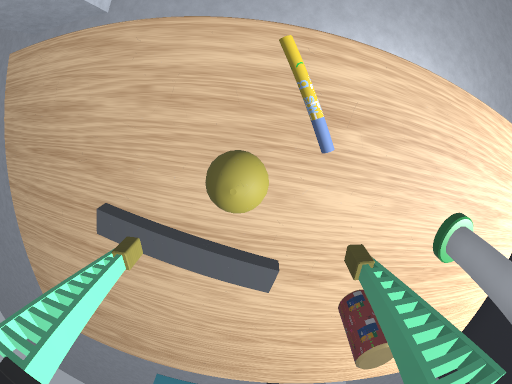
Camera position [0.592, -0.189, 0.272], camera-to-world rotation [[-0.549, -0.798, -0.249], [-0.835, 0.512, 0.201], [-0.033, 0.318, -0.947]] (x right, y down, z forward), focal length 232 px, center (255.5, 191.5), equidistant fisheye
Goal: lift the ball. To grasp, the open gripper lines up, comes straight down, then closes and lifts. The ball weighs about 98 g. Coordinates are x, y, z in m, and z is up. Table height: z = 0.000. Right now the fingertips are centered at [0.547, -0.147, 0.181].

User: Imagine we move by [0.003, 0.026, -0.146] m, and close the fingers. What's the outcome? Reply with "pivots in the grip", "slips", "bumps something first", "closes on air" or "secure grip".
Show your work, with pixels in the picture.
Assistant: Open fingertips: [186, 185] and [279, 186]
Their height above the table: 0.035 m
Way in: clear.
The fingers overlap it by 0.033 m from their tips.
Width at the pads: 0.067 m
Once gripped, the pads press on it about 5° from head-on.
Weight: about 98 g
Center of mass: [237, 181], 0.005 m horizontally from the middle of where it's gripped
The pads can hold that.
Answer: secure grip
